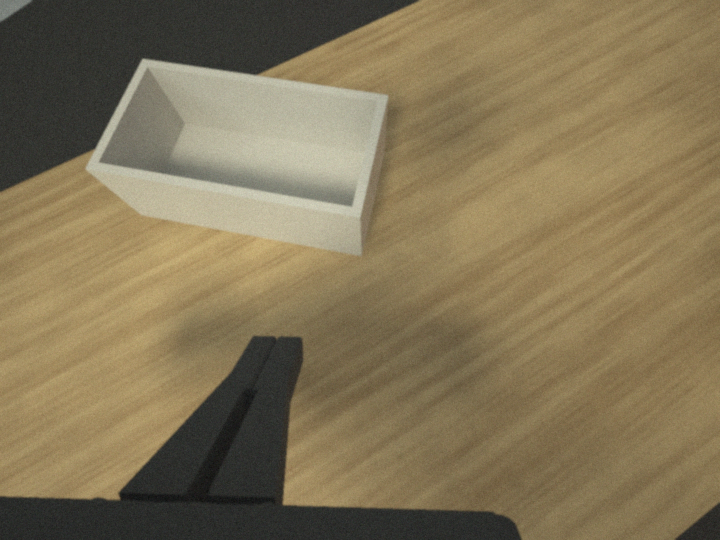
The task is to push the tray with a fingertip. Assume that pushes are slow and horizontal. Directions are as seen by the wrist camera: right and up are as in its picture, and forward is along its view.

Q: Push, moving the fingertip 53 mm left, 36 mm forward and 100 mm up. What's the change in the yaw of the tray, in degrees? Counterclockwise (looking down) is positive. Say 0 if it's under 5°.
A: -35

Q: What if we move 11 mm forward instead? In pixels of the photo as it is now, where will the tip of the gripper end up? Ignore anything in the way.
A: (283, 343)

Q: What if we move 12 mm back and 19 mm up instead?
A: (271, 305)

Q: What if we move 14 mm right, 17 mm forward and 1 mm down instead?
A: (317, 343)
